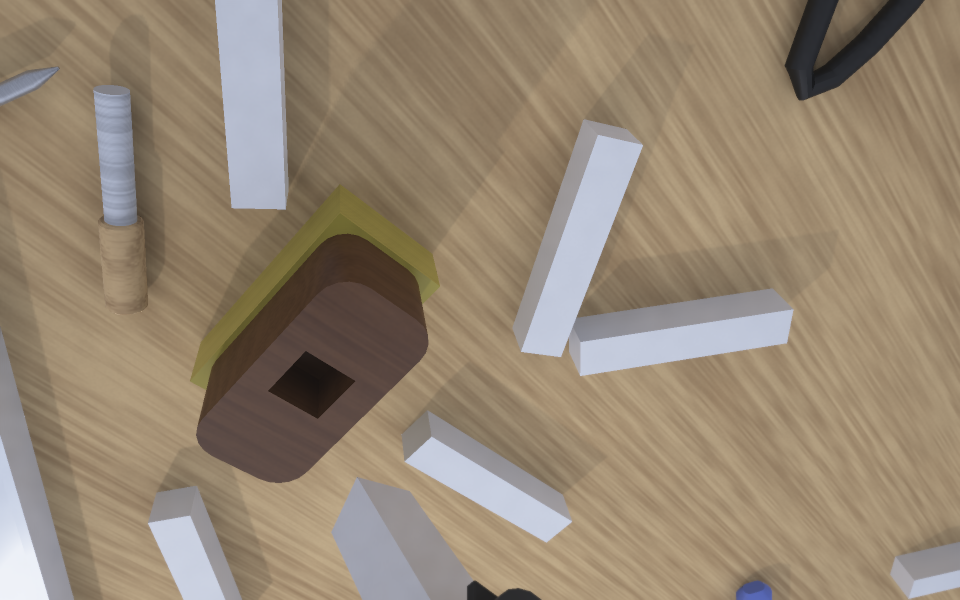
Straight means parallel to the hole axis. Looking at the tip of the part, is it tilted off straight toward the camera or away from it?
Away
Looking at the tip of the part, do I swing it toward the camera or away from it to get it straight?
Toward
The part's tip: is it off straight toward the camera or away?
Away, by 17°.
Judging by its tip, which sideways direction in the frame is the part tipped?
Left
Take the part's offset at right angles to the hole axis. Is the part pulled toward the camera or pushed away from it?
pushed
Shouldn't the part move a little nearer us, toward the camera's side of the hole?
Yes
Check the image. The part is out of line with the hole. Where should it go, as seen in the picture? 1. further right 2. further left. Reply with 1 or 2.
2
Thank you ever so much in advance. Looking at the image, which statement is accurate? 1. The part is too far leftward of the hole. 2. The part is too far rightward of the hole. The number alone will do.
2
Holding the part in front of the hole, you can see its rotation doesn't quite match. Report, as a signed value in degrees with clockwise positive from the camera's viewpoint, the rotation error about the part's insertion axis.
-11 degrees
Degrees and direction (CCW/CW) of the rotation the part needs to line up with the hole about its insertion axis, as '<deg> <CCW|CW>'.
11 CW
